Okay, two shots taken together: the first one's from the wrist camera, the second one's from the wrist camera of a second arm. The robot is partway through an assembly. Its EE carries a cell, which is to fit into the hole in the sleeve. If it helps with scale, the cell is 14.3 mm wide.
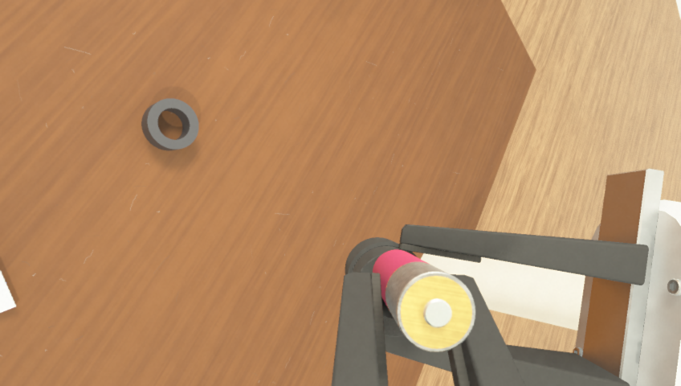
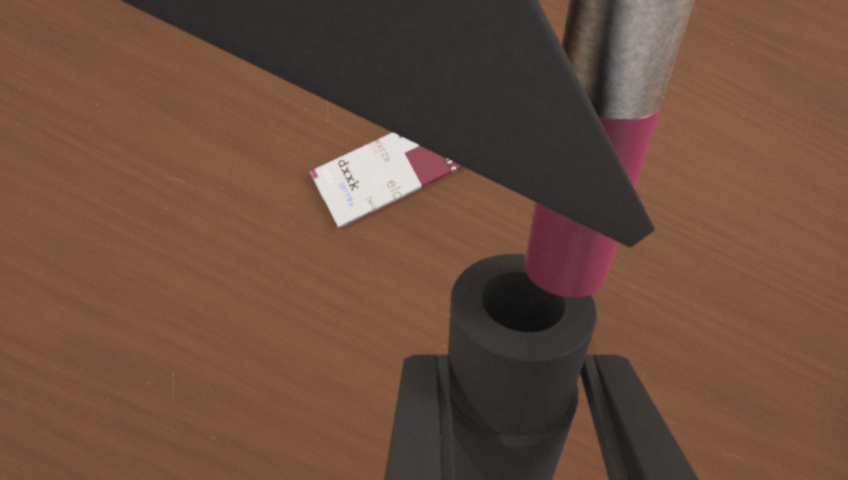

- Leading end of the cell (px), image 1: [396, 273]
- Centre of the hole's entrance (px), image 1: [395, 294]
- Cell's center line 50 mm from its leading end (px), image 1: [436, 312]
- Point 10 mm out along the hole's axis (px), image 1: [400, 300]
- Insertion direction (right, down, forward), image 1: [-0.01, 0.05, 1.00]
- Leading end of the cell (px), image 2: [564, 269]
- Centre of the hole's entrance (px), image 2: [522, 300]
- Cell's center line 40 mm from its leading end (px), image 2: [619, 43]
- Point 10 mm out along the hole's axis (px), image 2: [530, 259]
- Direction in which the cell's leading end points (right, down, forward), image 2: [0.00, 0.76, 0.65]
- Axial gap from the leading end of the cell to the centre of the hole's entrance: 5.9 mm
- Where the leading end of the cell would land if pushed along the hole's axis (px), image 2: [558, 292]
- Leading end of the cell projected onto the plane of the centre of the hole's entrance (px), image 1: [393, 271]
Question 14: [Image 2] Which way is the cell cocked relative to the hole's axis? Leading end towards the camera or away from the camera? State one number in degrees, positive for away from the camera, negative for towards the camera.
0.0
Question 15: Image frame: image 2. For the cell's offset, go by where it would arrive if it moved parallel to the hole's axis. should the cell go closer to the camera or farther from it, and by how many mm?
closer to the camera, 4.0 mm
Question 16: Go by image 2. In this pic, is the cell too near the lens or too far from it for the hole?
Too far
